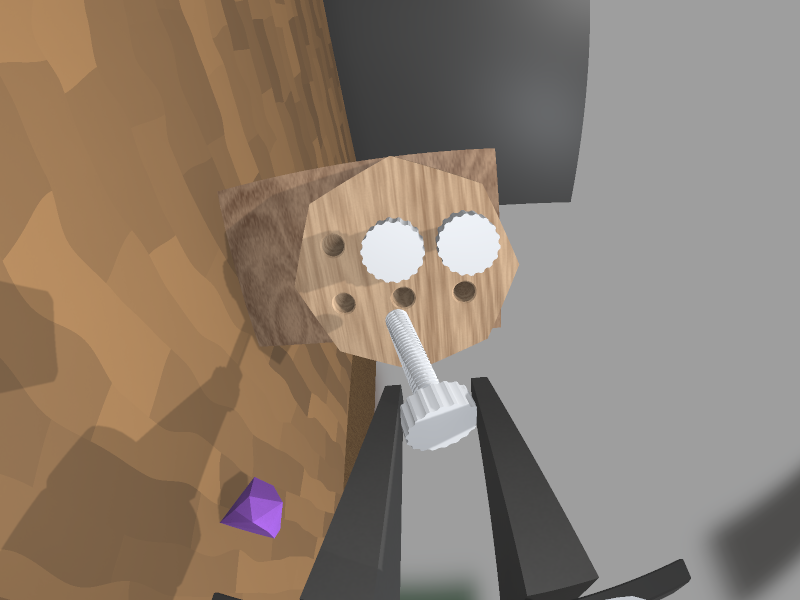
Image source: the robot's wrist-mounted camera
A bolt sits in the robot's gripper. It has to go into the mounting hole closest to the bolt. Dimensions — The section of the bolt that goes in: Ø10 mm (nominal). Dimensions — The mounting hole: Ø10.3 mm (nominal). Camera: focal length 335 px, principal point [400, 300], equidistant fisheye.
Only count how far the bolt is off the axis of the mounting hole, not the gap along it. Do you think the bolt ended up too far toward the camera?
No

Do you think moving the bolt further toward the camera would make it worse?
No

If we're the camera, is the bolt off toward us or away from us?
away from us

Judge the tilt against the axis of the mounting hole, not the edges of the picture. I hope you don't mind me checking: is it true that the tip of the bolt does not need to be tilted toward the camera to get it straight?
Yes

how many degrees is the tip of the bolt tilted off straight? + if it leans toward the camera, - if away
+9°

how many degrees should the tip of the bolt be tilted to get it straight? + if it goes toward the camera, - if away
-9°

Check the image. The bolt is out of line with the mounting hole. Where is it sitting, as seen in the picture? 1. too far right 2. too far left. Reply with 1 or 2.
2

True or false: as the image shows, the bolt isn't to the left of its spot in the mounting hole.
False

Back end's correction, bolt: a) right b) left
b
